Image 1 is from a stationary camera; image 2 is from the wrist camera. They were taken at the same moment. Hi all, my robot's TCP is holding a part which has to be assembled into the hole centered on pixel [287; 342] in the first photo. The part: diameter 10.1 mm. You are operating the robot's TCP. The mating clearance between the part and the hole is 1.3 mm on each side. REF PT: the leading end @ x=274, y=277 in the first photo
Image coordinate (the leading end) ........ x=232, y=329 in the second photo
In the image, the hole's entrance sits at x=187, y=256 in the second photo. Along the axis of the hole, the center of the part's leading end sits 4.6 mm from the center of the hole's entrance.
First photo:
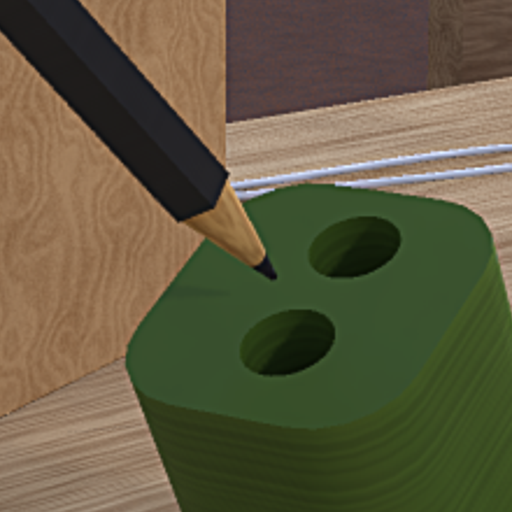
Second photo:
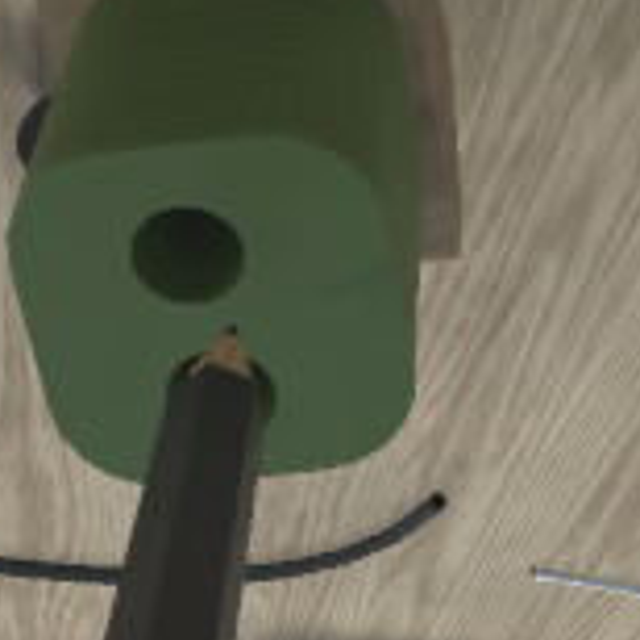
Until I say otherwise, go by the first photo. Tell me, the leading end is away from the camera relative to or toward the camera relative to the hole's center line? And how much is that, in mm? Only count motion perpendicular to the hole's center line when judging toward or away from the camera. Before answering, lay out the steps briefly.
The first photo: leading end at x=274, y=277, hole at x=287, y=342
The second photo: leading end at x=232, y=329, hole at x=187, y=256
Let g be the gap along the axis, d the offset away from the first photo's camera, and s the offset to the right in the first photo
s ≈ 1.0 mm
In the first photo it looks 8.5 mm out along the axis: 0.77 g + 0.63 d = 8.5
In the second photo it looks 6.4 mm across the axis (right is positive): 0.88 d - 0.47 s = 6.4
Solving: g = 4.7 mm, d = 7.8 mm
So: away, 7.8 mm
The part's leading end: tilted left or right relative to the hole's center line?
right
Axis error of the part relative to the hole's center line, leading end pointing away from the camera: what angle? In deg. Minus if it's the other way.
11
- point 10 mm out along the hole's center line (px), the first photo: x=268, y=283
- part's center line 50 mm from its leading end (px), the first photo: x=73, y=53
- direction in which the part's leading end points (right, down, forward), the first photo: [0.44, 0.53, 0.73]
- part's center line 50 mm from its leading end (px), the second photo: x=187, y=558
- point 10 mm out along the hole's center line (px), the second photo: x=174, y=318
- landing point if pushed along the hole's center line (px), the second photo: x=237, y=300
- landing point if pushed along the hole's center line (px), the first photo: x=282, y=304
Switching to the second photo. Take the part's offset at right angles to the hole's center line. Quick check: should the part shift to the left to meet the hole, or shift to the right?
It should shift to the left.
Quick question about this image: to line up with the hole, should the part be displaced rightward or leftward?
It should be displaced leftward.
